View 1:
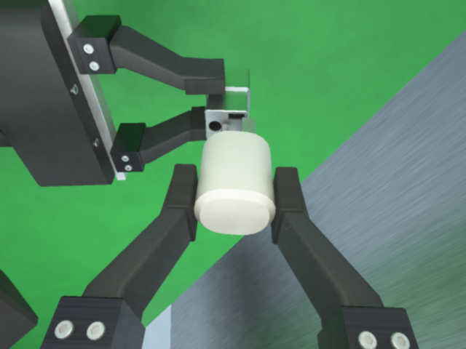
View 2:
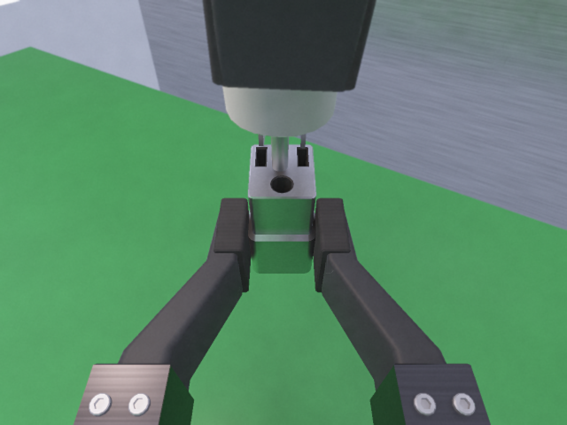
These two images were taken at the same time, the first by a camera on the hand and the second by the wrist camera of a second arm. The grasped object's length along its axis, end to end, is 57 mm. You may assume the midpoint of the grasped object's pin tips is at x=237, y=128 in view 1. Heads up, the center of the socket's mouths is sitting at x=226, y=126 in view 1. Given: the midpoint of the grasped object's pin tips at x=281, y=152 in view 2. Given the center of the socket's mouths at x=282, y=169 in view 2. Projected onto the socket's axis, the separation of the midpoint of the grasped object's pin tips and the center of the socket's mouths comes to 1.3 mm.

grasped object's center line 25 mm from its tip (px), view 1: x=236, y=161
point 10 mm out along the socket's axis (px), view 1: x=225, y=138
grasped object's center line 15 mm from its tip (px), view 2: x=281, y=112
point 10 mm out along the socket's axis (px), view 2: x=282, y=144
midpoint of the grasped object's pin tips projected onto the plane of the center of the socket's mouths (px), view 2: x=281, y=155
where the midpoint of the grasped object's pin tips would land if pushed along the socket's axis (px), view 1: x=237, y=126
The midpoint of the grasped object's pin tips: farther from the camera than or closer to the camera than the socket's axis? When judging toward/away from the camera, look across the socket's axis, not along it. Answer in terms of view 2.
farther
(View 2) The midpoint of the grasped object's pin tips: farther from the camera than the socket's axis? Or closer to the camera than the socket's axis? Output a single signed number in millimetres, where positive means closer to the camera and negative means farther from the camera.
-6
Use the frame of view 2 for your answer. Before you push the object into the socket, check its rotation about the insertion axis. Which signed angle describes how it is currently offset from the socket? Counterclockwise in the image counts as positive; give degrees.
-4°
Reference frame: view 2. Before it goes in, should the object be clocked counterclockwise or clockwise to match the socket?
counterclockwise
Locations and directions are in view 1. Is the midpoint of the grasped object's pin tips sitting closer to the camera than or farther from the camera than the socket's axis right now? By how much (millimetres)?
0 mm
